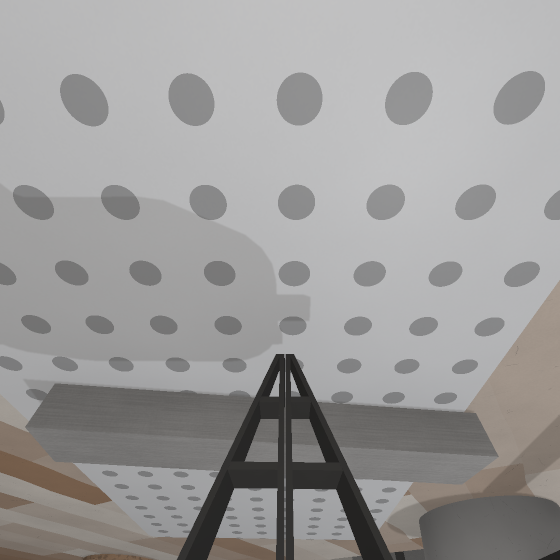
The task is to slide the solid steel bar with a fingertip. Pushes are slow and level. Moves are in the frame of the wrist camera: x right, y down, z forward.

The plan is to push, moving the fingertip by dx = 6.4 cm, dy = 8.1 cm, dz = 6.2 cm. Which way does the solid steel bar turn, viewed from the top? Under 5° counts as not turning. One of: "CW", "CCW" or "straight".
CW

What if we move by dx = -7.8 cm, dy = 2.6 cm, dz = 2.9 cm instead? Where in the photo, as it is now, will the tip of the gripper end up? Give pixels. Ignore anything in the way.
[123, 398]

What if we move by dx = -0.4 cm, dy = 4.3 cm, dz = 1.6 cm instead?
[275, 446]
